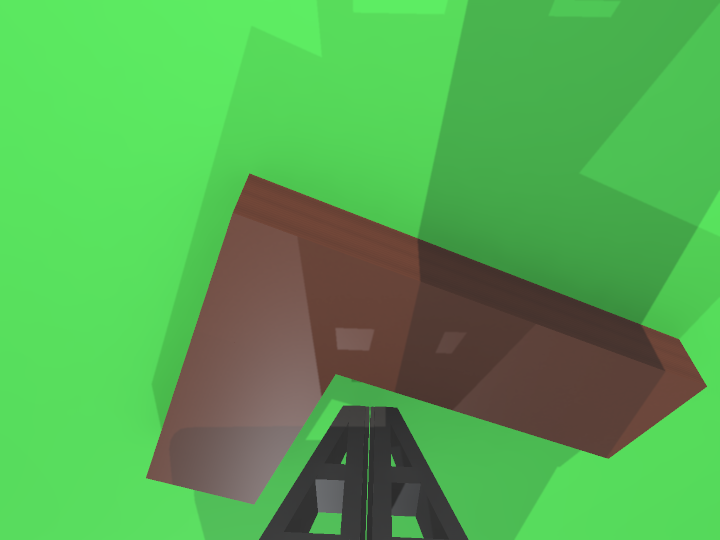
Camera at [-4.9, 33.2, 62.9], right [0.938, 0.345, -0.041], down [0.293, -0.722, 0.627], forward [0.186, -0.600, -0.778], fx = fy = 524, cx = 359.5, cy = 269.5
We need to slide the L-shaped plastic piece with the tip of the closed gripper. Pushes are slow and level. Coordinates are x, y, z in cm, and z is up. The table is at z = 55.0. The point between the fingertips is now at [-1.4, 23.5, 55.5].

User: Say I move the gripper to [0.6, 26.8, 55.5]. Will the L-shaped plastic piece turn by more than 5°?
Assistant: Yes
